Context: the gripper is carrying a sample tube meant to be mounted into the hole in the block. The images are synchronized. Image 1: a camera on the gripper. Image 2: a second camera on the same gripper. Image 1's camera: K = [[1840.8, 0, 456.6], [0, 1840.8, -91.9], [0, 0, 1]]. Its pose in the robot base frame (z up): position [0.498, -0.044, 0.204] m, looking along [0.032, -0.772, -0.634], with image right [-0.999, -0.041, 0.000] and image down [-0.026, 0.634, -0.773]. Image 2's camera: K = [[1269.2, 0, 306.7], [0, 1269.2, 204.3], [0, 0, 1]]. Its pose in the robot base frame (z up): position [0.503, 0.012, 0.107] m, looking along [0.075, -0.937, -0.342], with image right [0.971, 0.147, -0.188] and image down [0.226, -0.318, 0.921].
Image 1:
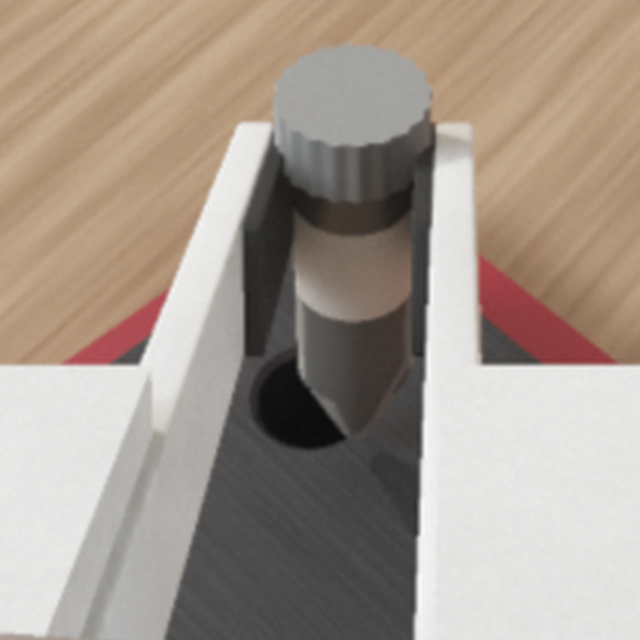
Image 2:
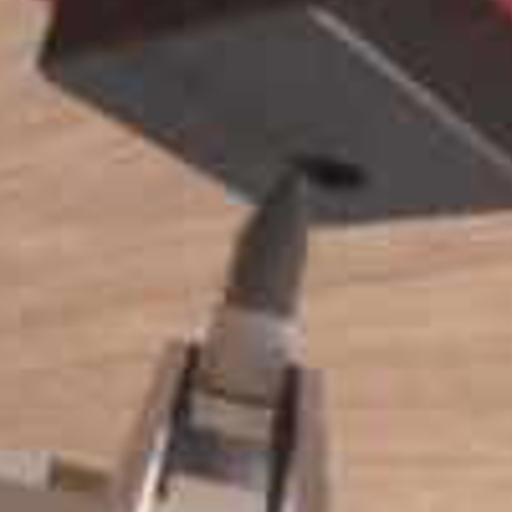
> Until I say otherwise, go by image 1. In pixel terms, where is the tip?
(356,428)

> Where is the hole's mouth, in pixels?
(313,395)

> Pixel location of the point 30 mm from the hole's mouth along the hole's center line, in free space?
(298,209)

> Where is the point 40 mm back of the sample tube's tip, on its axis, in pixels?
(353,139)

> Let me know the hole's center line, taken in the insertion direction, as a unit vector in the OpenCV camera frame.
[0.00, 0.77, 0.63]

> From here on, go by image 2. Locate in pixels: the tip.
(291,169)

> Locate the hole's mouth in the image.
(323,175)

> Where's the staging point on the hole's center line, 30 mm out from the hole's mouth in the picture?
(284,370)

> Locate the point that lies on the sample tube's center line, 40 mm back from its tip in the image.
(225,446)

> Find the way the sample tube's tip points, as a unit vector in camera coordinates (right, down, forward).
[0.22, -0.94, 0.26]

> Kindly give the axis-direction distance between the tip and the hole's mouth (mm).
2.5 mm

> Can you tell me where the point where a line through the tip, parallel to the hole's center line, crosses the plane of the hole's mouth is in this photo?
(295,153)

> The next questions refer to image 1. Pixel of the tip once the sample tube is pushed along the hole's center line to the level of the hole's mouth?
(357,442)

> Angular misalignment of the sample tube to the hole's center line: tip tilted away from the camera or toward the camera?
Toward

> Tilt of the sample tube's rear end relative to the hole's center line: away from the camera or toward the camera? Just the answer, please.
Away

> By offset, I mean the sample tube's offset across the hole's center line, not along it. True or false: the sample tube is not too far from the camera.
True

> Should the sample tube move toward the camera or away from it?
away

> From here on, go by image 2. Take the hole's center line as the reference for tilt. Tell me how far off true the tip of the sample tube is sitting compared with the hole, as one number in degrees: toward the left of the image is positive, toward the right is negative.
-1.5°

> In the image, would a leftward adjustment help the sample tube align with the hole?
No

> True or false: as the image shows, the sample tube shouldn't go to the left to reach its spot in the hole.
True
